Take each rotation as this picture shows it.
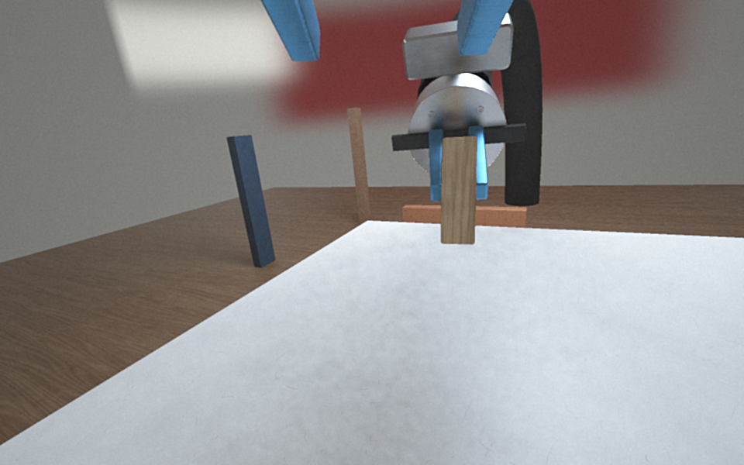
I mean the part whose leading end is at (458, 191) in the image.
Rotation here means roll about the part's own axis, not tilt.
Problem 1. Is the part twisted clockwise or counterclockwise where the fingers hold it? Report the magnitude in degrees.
2° clockwise
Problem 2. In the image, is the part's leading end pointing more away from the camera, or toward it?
Toward
